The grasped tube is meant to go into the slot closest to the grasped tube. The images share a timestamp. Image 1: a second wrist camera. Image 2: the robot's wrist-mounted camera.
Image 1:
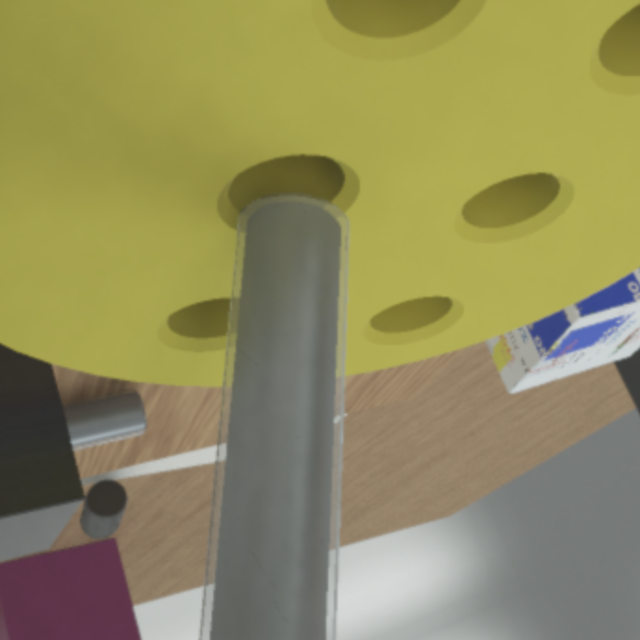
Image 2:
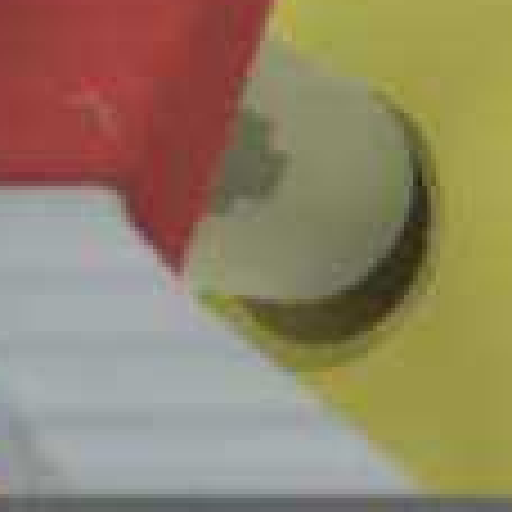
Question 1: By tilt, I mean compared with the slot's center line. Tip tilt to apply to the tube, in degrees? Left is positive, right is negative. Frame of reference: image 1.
+13.9°
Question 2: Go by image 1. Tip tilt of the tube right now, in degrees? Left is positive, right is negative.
-13.9°
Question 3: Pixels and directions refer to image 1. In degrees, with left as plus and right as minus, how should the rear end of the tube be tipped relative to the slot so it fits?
-13.9°
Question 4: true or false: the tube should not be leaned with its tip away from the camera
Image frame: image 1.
false
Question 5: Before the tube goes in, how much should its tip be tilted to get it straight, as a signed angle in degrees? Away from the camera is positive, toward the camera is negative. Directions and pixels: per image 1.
+2.0°
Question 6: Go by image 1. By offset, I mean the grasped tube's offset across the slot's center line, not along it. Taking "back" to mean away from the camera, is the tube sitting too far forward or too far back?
too far back
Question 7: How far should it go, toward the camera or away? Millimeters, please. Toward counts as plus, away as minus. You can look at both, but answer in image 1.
+2.7 mm
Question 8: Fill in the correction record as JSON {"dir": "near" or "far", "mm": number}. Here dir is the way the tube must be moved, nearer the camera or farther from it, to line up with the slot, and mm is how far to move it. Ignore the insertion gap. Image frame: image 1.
{"dir": "near", "mm": 2.7}
